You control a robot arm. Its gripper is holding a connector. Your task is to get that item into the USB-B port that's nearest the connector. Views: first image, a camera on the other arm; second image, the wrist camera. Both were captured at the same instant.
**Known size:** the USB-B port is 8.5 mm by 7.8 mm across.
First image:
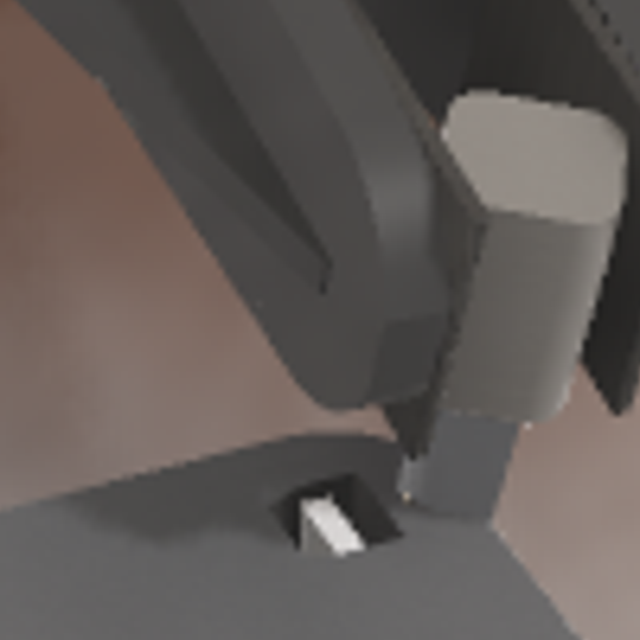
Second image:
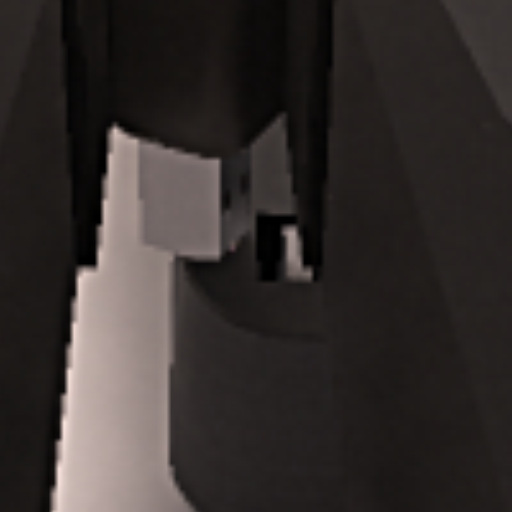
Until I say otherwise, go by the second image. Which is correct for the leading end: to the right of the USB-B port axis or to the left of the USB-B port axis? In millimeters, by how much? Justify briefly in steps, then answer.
Leading end at [198, 234], USB-B port at [299, 247]
Gap along the axis ≈ 1.2 mm
Pushed straight in, it lands at [198, 243]
Its miss has a component of 101.0 px to the left
Scale that way ≈ 11.02 px/mm
Offset = 101.0 / 11.02 = 9.2 mm
So: Left, 9.2 mm
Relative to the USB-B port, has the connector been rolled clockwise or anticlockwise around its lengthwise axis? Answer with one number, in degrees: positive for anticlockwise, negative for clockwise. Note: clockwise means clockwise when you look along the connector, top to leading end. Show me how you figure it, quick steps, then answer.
Across its leading end, its midline runs from [164, 223] to [234, 245]
Matched to the USB-B port, that would run from [158, 234] to [239, 233]
So it's rolled about 30° clockwise
So: -30
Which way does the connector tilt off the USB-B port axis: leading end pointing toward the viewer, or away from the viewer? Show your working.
Leading end at [198, 234]
20 mm back along its center line: [197, 34]
If it were straight, that would be at [212, 61]
The difference has a component of 28.8 px away from the viewer
At about 7.54 px/mm, that's 28.8 / 7.54 = 3.8 mm
Its top leans asin(3.8 / 20) = 11° that way, so its leading end points toward the viewer
So: Toward
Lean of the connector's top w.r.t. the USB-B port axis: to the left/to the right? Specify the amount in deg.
Left, 5 degrees
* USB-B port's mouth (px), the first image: [333, 516]
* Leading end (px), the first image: [447, 474]
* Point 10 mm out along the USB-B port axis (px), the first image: [337, 407]
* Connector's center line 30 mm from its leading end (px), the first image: [529, 176]
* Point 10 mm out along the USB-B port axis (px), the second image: [311, 167]
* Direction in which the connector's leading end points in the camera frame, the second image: [0.02, 0.93, 0.38]
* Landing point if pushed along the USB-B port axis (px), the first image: [446, 487]
